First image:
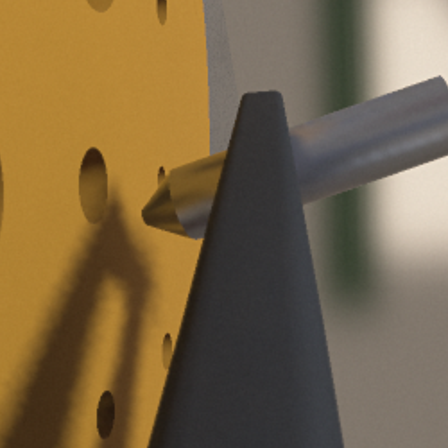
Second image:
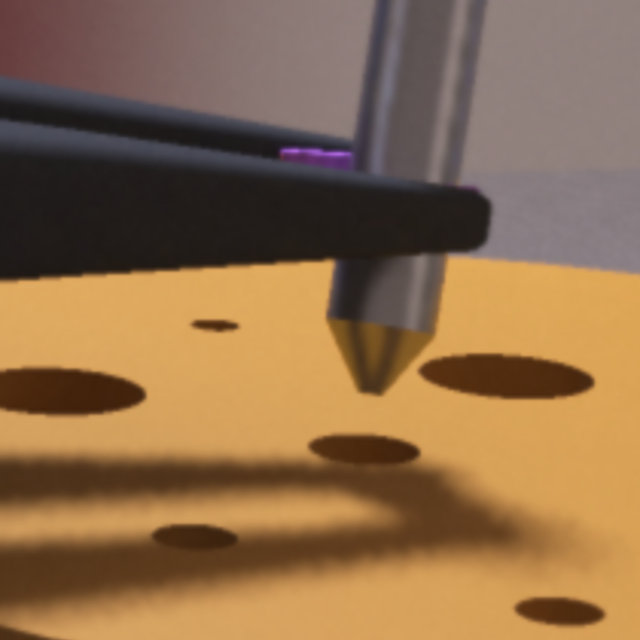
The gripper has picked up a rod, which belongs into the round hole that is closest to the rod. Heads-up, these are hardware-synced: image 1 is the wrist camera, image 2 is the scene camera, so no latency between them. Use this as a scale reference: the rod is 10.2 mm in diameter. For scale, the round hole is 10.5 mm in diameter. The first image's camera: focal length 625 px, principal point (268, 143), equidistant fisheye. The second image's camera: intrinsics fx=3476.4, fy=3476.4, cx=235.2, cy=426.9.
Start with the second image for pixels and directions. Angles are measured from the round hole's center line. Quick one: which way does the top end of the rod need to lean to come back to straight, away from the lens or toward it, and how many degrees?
Toward the lens, 17°
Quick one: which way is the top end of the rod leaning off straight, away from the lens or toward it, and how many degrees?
Away from the lens, 17°
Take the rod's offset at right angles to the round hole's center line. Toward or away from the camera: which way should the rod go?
Away from the camera
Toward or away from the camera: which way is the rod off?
Toward the camera
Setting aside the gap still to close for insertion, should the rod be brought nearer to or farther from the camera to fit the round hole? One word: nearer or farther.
farther
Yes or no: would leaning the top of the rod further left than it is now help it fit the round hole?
yes
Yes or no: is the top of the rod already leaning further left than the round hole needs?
no
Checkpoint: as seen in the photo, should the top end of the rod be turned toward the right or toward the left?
left
